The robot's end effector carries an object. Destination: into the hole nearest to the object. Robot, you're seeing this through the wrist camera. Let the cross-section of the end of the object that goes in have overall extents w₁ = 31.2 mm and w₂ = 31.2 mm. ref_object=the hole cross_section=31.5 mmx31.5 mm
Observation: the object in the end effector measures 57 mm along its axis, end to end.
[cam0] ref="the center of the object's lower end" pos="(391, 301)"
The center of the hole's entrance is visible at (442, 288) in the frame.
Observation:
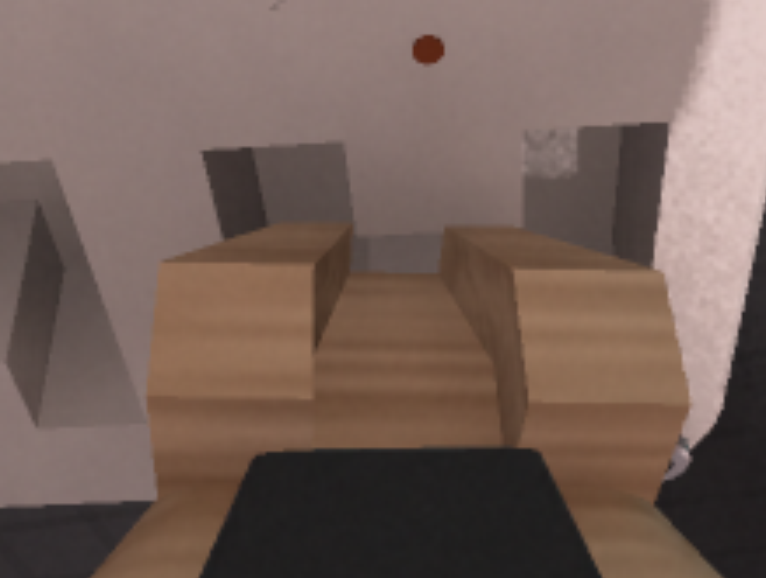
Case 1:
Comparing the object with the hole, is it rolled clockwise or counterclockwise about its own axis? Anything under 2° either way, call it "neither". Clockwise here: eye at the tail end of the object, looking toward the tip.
Clockwise

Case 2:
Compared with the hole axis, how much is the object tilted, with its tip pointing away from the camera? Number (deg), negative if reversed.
+2

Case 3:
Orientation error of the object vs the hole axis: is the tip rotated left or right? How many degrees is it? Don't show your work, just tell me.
1° left

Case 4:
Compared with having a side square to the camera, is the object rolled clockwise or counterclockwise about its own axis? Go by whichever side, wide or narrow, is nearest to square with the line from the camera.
Clockwise
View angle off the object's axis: 48°
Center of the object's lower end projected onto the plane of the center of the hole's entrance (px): (391, 288)
